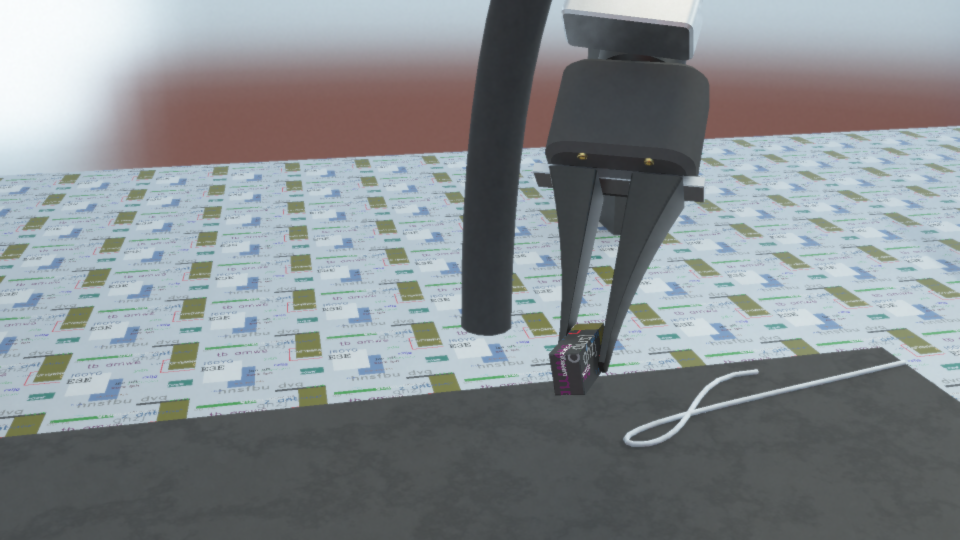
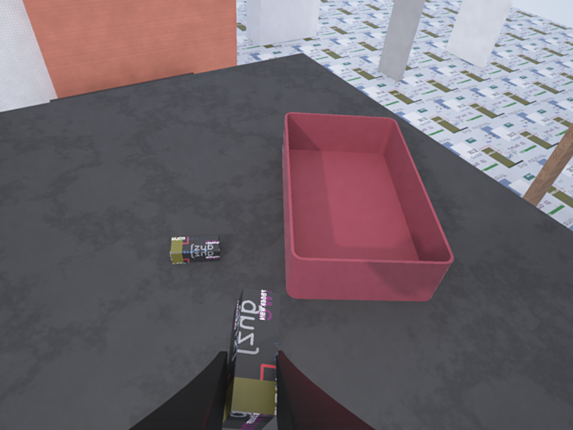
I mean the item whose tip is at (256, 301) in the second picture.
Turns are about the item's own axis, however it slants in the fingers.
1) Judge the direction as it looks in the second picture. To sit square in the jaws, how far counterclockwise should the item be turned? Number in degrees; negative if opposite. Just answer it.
12
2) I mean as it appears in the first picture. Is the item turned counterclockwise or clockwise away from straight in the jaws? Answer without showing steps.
Counterclockwise
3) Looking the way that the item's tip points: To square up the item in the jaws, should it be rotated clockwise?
No
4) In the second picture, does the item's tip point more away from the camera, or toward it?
Away
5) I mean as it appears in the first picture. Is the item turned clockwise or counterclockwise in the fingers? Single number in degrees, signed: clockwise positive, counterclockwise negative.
-12
